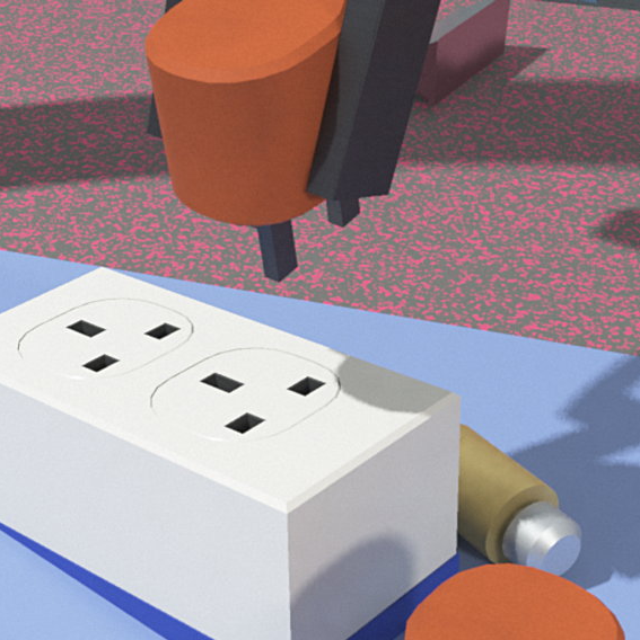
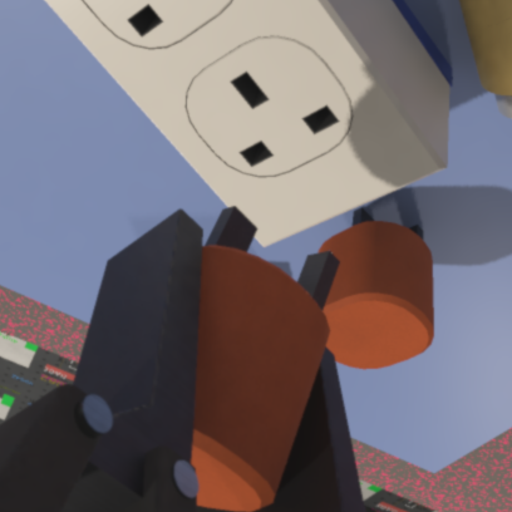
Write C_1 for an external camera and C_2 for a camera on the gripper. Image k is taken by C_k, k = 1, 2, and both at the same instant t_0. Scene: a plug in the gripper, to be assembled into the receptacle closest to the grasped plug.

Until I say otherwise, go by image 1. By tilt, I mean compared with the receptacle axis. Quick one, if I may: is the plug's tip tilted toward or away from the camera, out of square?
Away
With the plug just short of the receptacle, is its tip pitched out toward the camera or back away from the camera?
Back away from the camera
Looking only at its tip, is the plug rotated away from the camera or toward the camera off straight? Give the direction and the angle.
Away from the camera, 14°
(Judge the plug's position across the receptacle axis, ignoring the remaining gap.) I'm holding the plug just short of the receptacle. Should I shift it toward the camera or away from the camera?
I should shift it away from the camera.
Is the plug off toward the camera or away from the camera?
toward the camera
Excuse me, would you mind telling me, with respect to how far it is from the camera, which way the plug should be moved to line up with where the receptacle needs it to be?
Farther from the camera
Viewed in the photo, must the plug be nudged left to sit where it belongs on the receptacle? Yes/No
Yes
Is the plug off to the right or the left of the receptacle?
It's off to the right.
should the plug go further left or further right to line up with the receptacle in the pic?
further left
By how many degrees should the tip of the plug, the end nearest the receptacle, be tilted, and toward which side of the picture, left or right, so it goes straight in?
6° to the left
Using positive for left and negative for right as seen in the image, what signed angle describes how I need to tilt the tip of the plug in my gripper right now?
6°
